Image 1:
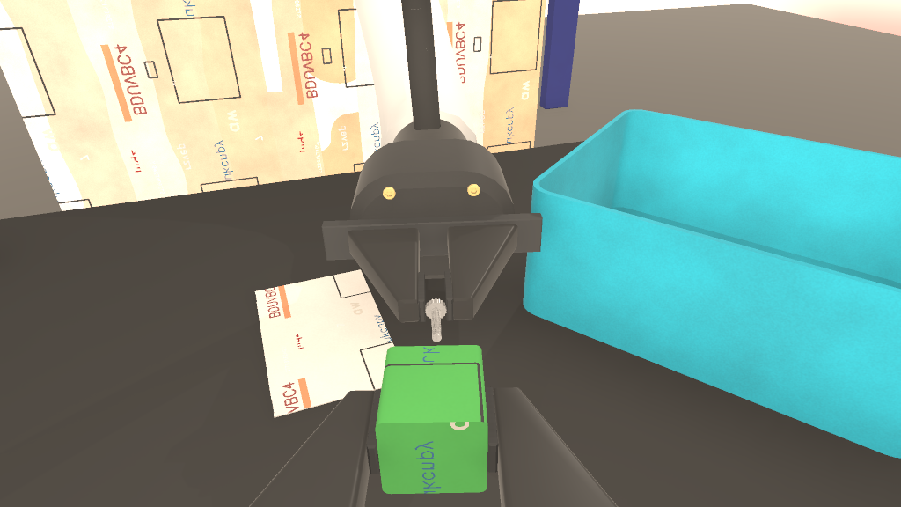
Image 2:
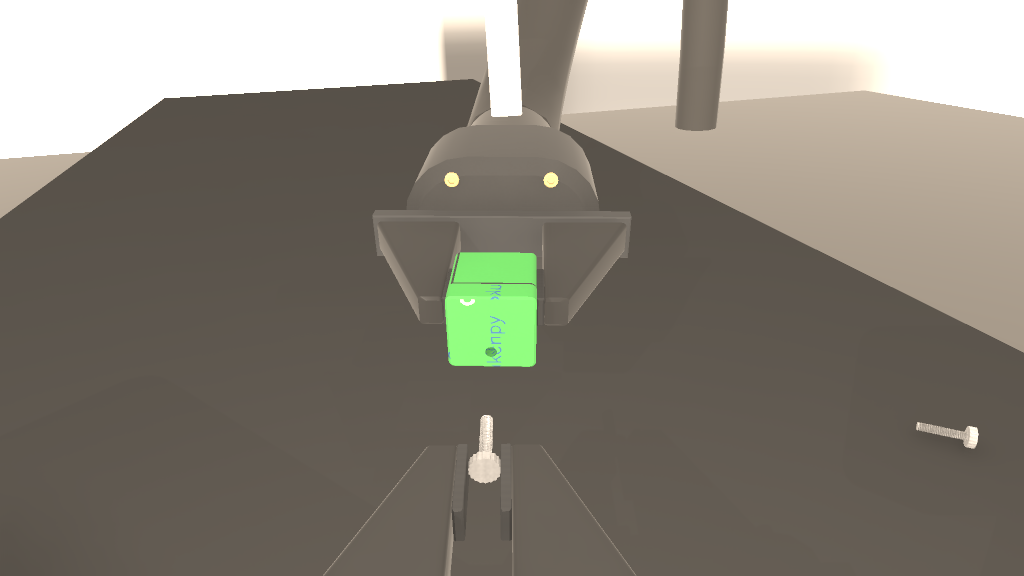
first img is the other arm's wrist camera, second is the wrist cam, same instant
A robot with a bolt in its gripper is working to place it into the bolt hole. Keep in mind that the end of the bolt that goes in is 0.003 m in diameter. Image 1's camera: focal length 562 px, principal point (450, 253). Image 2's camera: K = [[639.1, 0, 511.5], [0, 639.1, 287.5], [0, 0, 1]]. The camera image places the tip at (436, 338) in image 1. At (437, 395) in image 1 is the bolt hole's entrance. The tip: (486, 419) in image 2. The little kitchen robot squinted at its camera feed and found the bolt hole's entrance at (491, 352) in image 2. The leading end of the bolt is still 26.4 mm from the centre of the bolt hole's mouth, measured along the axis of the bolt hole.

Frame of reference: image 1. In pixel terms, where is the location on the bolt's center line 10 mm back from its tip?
(436, 319)
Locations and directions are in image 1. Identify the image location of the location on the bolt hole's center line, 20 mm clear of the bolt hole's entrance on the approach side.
(438, 348)
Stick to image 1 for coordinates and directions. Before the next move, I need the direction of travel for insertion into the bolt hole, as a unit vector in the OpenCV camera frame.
[0.00, 0.48, -0.88]
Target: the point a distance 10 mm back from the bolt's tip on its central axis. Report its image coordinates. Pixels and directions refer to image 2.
(485, 448)
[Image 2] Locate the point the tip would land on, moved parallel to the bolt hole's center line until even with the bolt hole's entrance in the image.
(493, 355)
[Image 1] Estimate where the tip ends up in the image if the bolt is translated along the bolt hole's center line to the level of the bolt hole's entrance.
(435, 398)
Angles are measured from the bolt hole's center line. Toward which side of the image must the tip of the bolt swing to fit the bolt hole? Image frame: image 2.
Right
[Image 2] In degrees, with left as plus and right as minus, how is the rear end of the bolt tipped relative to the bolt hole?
-2°
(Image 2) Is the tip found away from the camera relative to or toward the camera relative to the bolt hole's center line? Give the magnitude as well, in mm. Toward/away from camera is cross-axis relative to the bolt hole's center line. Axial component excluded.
away, 1 mm
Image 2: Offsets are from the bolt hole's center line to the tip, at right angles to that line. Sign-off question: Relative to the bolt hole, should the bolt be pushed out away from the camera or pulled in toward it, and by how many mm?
In toward the camera, 1 mm
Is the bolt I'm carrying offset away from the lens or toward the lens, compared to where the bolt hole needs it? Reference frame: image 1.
It's offset away from the lens.
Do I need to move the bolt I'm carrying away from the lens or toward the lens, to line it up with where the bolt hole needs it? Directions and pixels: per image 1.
I need to move it toward the lens.
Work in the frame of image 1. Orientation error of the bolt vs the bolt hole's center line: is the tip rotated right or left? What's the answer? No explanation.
right
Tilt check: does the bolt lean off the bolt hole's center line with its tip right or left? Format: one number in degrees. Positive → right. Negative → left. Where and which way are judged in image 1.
2
